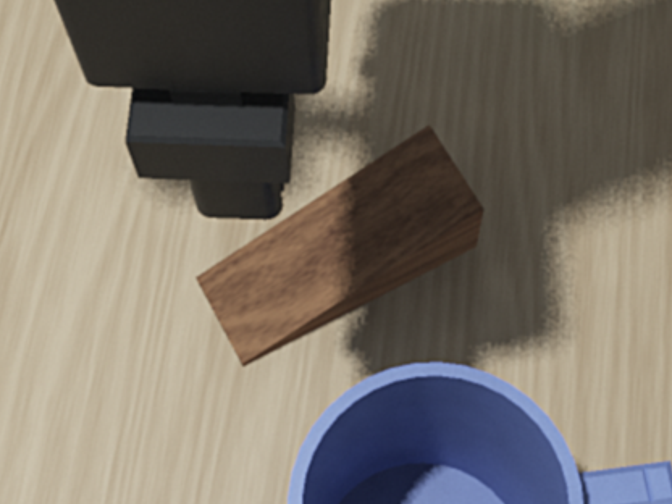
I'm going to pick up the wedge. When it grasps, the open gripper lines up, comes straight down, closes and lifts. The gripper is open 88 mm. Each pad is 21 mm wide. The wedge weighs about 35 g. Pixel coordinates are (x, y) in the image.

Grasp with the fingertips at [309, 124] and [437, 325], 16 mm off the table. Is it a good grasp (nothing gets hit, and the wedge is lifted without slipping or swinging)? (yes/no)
yes
